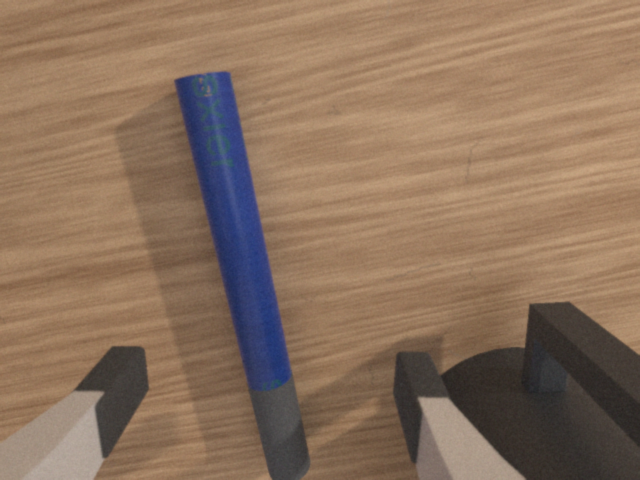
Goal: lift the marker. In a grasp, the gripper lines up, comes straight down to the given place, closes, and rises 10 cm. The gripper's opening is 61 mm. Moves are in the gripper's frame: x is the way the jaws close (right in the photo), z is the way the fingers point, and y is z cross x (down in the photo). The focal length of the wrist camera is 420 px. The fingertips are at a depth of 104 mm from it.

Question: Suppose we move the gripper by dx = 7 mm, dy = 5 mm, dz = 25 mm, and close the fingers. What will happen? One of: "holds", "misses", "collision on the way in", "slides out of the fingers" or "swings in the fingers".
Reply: misses

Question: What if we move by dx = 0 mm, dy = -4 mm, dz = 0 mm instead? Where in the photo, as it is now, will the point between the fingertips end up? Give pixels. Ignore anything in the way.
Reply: [271, 357]

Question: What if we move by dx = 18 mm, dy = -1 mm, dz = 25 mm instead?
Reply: [339, 319]

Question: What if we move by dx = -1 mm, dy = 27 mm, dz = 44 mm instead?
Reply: [282, 363]
